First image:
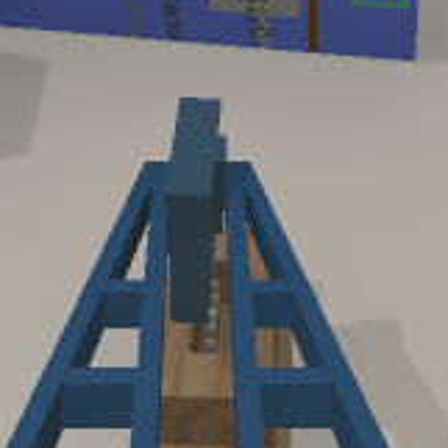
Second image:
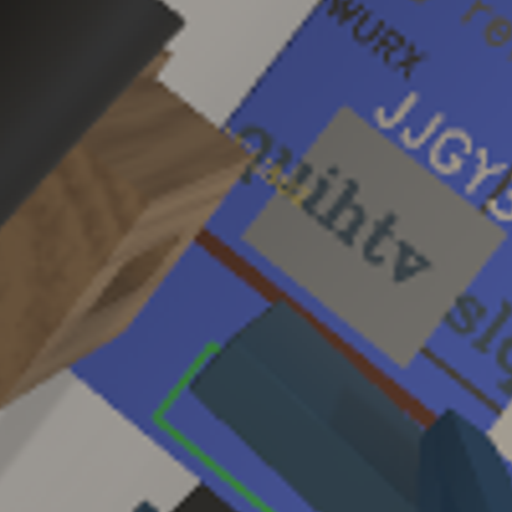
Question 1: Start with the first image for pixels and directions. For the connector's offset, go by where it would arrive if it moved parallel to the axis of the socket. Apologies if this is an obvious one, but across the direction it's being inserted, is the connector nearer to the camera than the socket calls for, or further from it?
nearer

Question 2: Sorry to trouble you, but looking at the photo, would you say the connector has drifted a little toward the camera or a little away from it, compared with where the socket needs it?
toward

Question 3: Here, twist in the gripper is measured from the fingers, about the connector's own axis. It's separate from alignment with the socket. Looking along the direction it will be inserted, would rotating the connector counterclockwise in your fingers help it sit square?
Yes

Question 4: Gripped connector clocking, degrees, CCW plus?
-6°

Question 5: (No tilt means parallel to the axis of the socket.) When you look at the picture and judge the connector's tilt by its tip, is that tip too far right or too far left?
The tip is too far left.

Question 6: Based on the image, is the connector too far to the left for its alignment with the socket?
Yes
